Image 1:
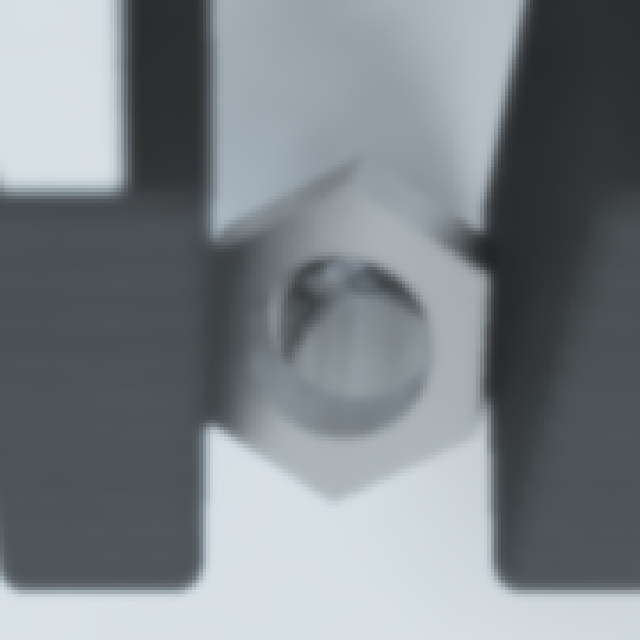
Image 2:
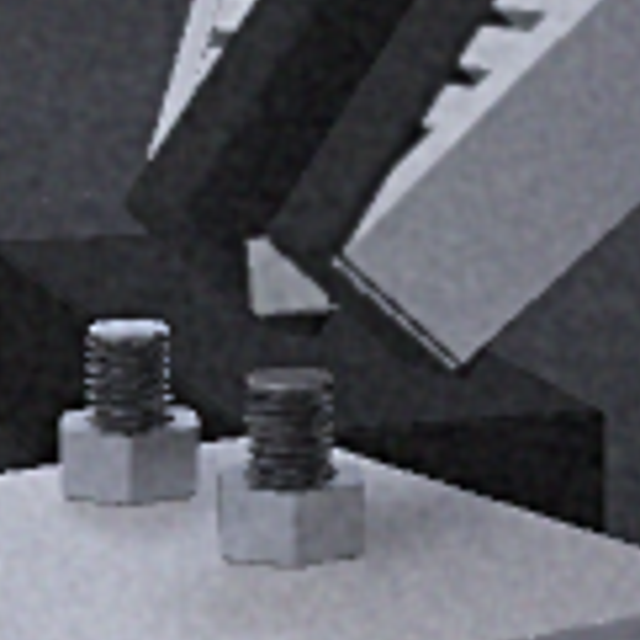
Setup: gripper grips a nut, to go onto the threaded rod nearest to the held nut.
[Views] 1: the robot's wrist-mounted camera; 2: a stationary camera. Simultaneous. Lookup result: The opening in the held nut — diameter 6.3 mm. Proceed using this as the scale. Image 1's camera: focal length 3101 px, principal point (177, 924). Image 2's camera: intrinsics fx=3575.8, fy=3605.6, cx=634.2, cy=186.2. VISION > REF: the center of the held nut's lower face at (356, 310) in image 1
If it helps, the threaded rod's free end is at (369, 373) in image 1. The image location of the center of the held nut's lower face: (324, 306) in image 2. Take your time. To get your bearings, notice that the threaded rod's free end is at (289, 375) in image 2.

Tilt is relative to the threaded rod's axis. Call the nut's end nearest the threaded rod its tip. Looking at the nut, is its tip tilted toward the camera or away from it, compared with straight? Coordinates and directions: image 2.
toward

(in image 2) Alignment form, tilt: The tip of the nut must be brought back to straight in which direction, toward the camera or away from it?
The tip must be brought back 7° away from the camera.

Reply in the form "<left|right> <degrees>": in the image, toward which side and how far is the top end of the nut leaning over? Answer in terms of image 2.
left 6

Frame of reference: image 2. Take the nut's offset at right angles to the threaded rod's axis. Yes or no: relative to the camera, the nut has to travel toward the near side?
Yes

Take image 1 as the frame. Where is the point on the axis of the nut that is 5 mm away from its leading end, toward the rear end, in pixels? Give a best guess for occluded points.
(341, 347)

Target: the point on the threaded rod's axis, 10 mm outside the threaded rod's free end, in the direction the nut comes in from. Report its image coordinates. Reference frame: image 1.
(385, 451)

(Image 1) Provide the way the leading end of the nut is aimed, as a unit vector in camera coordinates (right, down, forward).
[0.16, -0.43, 0.89]

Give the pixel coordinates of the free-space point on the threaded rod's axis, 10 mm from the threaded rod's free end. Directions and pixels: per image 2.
(288, 226)

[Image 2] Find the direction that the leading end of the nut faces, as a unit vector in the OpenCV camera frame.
[0.10, 0.99, 0.03]

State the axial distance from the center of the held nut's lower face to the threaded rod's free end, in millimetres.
4.2

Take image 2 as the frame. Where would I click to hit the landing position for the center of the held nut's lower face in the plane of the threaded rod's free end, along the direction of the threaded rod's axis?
(325, 367)

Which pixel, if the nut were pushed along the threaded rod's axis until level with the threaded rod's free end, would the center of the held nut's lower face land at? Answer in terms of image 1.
(351, 281)
